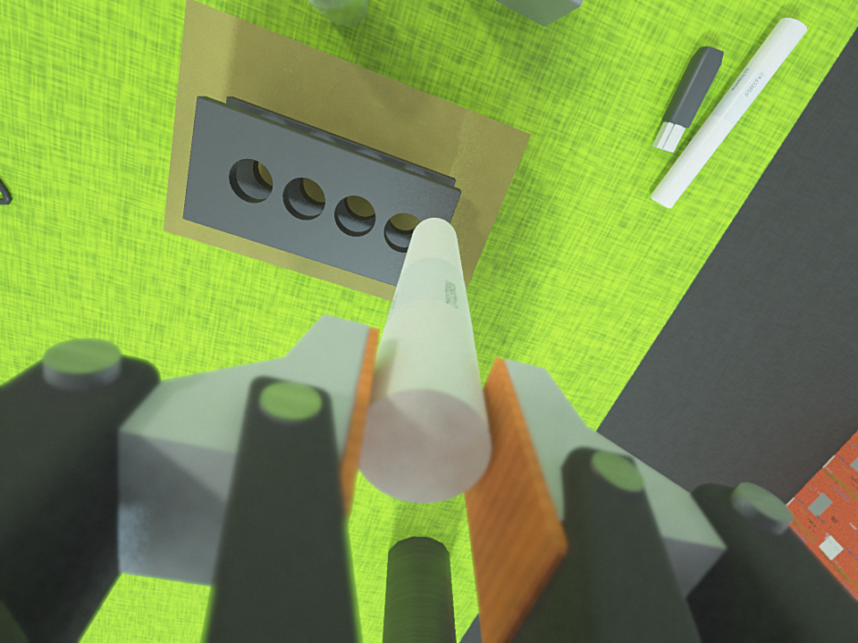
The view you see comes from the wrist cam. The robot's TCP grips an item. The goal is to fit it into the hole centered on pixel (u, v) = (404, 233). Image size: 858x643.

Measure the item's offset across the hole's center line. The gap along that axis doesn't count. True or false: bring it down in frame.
True
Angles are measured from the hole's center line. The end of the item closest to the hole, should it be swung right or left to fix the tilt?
It should be swung left.
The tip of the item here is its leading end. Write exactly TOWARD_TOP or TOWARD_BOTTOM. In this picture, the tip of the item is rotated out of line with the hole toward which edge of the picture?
TOWARD_BOTTOM
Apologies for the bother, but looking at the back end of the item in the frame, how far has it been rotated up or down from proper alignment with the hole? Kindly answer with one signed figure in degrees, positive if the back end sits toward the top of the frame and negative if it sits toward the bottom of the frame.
+4°
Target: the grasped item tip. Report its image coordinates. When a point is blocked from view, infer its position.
(434,240)
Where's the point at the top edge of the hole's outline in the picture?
(403,212)
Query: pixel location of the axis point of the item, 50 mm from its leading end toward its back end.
(431,282)
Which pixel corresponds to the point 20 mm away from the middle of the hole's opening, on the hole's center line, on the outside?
(402,247)
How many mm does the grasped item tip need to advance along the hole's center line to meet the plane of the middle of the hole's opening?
29.5 mm
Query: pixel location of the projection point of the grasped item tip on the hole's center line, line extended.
(402,255)
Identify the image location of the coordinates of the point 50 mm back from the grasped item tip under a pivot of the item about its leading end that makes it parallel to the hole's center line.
(441,296)
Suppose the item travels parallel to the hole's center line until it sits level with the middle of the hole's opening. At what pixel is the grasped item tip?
(431,219)
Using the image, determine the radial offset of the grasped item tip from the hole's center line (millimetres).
12.5 mm
